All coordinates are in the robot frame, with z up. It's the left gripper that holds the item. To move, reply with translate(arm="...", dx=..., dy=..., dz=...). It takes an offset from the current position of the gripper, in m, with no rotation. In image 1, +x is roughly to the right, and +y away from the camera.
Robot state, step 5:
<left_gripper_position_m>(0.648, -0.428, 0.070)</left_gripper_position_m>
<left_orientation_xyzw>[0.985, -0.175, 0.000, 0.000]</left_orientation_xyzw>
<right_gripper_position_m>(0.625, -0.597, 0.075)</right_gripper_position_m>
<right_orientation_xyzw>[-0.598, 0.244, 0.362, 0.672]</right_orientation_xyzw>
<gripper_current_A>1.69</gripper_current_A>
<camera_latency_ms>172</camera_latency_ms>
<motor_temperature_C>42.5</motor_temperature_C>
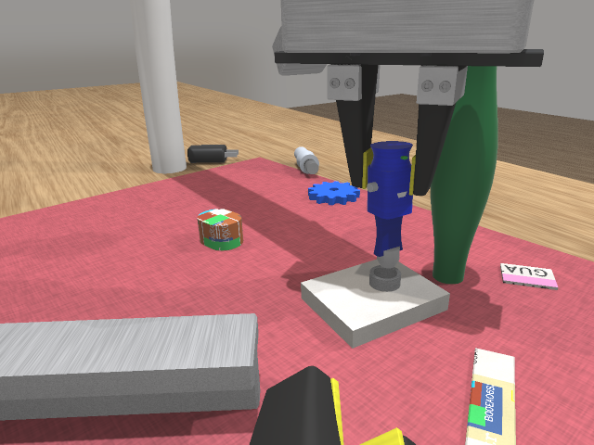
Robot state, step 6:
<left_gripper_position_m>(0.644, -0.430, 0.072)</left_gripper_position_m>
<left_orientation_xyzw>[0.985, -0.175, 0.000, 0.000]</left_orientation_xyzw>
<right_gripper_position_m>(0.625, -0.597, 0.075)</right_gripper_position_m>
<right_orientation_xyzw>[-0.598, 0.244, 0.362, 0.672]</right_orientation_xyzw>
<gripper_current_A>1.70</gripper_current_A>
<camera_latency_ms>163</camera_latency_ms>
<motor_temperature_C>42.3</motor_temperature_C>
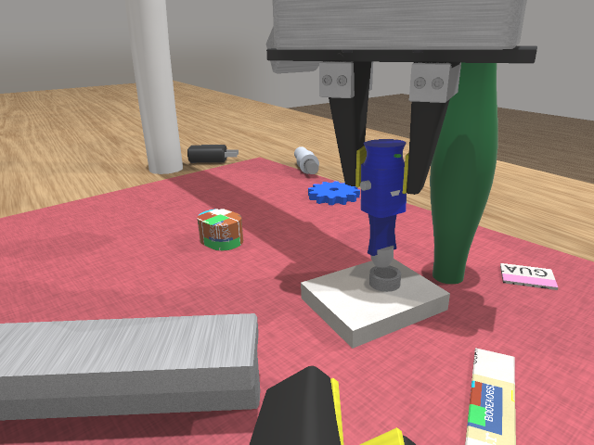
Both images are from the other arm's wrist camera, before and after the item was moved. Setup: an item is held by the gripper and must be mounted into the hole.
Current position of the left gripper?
(0.644, -0.430, 0.072)

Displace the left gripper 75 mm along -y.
translate(arm="left", dx=0.000, dy=-0.075, dz=0.000)

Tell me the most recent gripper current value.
1.70 A
